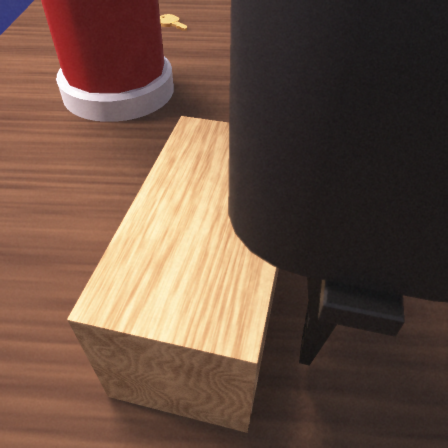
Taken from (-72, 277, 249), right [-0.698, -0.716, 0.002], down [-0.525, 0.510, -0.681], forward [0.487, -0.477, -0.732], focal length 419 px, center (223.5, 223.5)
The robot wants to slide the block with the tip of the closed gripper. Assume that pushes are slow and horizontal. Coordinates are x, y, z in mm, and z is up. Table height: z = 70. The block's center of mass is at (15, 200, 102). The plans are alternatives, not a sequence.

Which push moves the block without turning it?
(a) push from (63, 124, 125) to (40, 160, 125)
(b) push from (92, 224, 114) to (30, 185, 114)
(a)
